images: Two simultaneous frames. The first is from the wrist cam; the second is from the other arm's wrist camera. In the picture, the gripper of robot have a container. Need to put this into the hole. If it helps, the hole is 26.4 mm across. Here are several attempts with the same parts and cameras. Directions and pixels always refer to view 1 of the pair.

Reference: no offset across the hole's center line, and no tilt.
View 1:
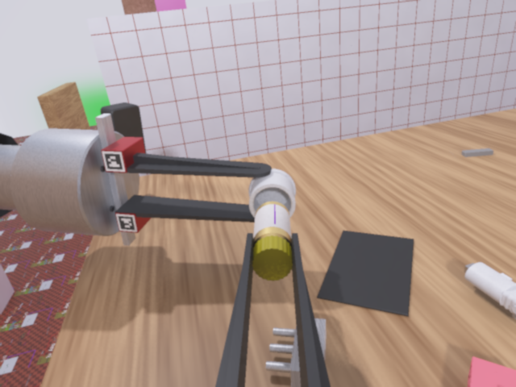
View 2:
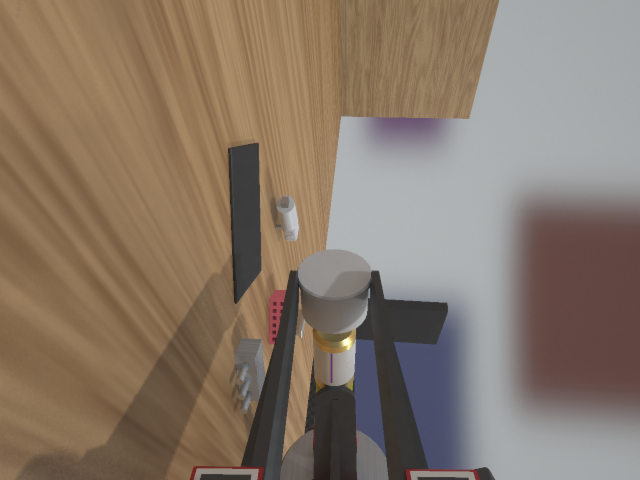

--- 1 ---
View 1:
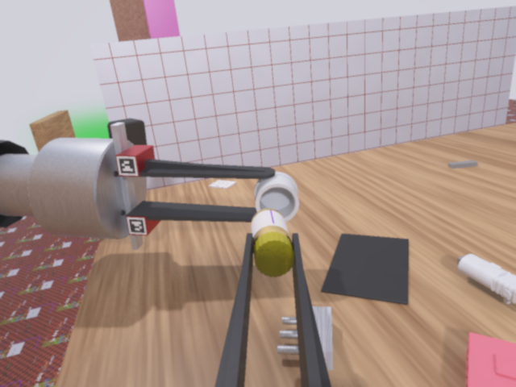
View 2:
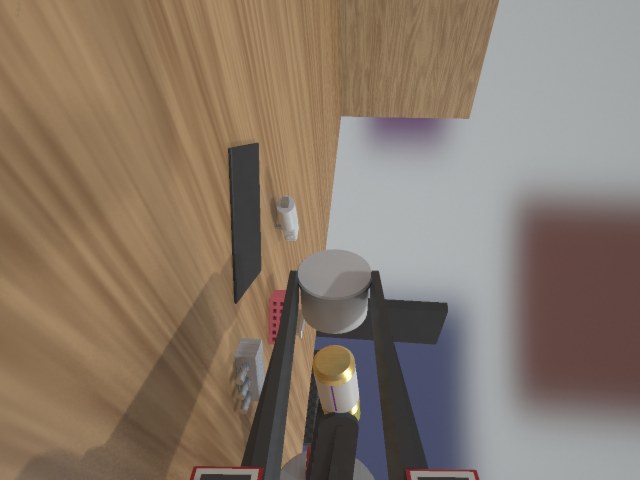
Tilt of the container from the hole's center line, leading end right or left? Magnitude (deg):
3.0° left

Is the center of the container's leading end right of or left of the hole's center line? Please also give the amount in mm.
7.6 mm left

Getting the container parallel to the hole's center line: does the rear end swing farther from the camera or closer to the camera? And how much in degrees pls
5.9° farther

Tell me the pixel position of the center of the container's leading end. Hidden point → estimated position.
(267, 223)

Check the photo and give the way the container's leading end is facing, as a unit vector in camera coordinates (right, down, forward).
[-0.05, -0.27, 0.96]

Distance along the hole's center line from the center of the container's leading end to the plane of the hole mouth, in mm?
30.2 mm

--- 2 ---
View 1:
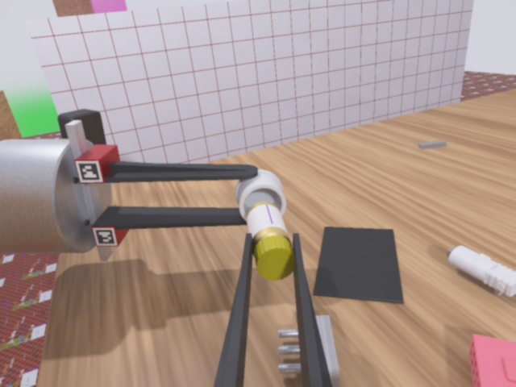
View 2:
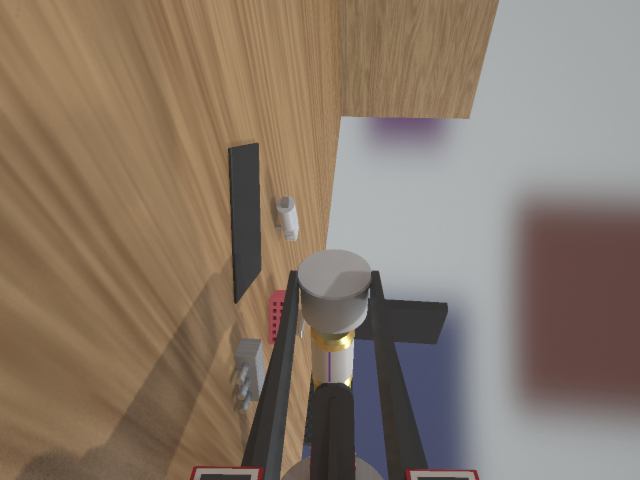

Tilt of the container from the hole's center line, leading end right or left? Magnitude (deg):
0.0°

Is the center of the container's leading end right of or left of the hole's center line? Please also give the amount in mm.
1.7 mm left

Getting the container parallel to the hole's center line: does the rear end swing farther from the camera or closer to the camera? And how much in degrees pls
0.1° closer

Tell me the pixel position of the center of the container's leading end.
(263, 215)

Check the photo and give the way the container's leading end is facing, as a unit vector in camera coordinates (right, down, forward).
[-0.13, -0.43, 0.89]

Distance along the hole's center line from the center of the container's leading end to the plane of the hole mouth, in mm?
11.2 mm
